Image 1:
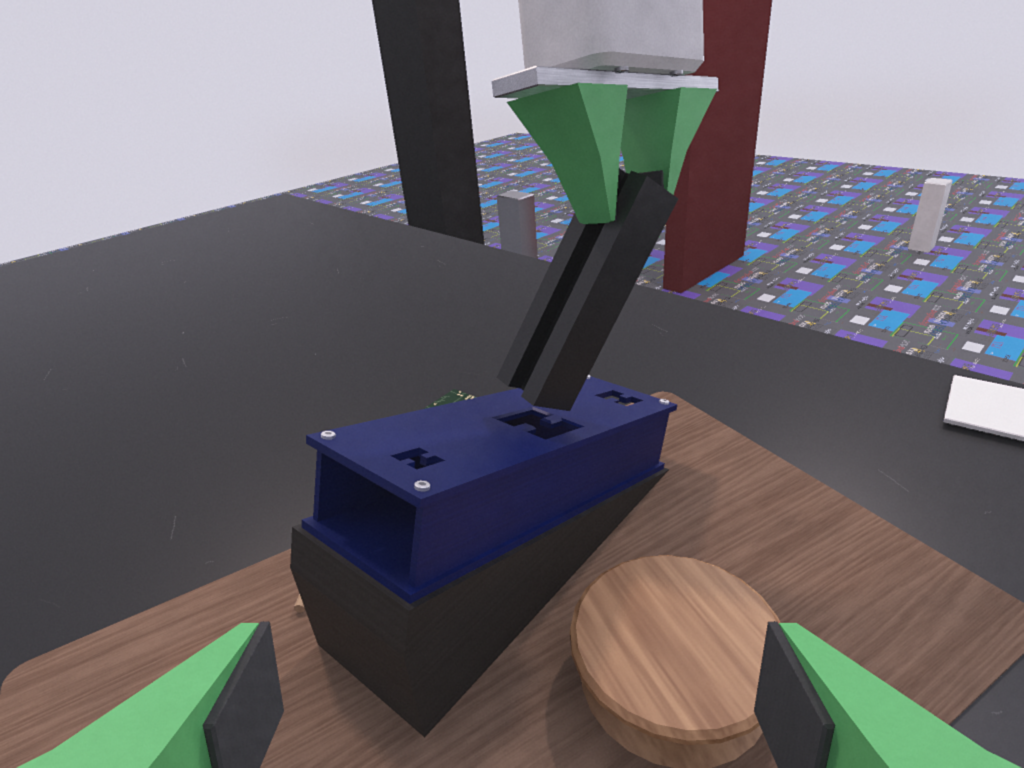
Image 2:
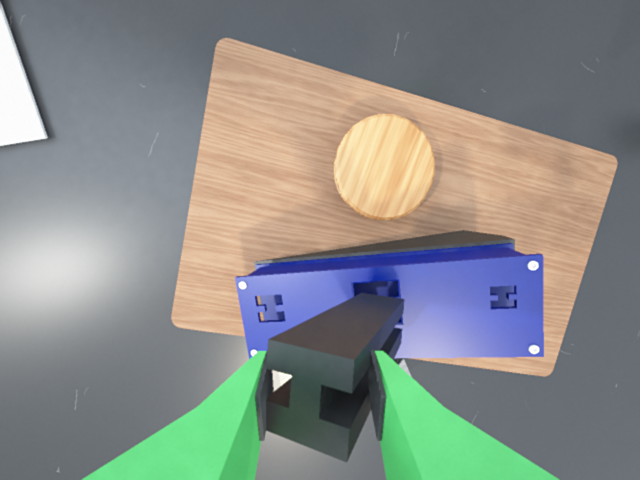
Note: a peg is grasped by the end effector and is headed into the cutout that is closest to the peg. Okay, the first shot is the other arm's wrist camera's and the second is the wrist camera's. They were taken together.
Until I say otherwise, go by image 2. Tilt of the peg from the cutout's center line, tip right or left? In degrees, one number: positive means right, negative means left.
+12

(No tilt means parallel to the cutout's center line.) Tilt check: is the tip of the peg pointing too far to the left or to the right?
right

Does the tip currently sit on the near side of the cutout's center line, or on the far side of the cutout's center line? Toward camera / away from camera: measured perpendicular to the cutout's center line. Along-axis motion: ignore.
far side

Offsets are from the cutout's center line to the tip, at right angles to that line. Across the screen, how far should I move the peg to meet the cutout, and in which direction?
2.0 mm to the left

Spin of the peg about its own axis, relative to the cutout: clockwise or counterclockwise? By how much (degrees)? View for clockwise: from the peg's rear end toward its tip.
clockwise, 8°

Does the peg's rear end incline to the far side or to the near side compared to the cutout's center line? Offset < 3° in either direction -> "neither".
near side

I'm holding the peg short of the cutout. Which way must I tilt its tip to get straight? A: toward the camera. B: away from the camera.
A
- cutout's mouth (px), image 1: (538, 421)
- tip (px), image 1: (533, 394)
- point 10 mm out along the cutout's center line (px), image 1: (541, 400)
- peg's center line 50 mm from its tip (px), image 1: (584, 291)
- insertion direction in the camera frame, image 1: [-0.14, 0.95, 0.27]
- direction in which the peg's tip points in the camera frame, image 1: [-0.42, 0.88, 0.23]
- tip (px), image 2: (380, 317)
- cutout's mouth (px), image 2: (377, 303)
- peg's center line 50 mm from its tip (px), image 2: (357, 341)
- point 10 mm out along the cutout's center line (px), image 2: (377, 309)
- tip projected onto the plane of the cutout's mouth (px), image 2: (380, 309)
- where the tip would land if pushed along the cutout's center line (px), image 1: (529, 420)
